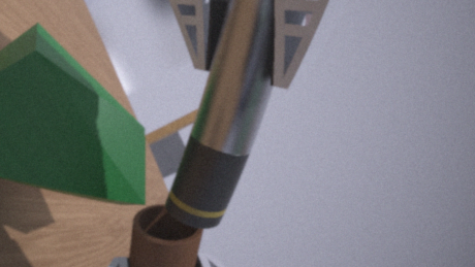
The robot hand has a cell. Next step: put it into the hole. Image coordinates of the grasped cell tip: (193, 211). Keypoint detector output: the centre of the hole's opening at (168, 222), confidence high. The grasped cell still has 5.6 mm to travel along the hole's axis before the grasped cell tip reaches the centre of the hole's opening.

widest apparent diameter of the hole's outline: 60 px
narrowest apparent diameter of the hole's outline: 34 px
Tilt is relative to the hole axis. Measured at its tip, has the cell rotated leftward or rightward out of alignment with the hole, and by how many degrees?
Leftward, 11°
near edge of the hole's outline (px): (164, 240)
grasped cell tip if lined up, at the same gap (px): (171, 207)
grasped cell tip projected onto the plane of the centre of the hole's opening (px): (190, 226)
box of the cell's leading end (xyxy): [164, 196, 220, 229]
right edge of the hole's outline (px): (198, 226)
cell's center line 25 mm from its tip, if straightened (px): (205, 136)
